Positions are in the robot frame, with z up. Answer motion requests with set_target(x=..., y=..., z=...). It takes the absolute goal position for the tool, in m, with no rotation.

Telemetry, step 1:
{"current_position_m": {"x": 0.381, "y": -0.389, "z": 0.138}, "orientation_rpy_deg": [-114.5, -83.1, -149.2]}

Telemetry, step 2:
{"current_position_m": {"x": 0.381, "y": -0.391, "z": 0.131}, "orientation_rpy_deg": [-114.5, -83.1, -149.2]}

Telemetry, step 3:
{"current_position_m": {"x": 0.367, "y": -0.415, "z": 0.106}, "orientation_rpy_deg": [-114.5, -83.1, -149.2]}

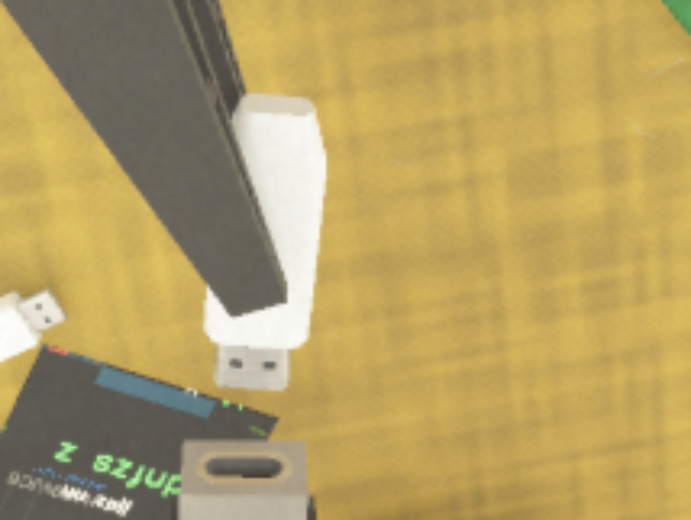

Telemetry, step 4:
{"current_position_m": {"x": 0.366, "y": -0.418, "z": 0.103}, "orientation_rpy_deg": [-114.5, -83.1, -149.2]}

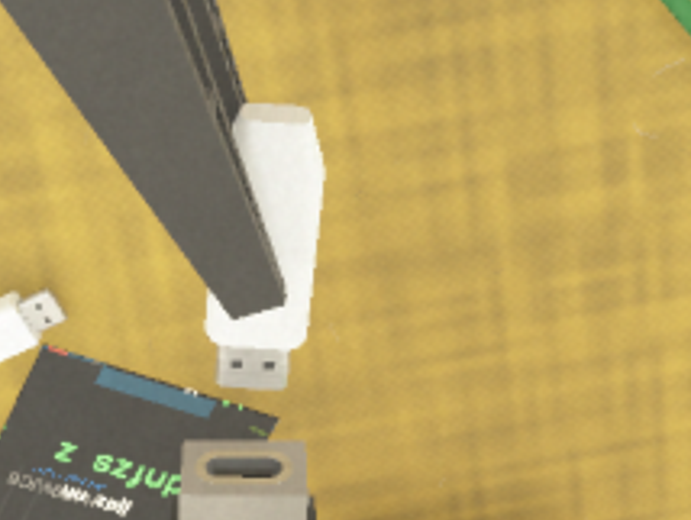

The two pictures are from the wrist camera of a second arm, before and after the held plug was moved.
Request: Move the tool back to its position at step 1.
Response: set_target(x=0.381, y=-0.389, z=0.138)
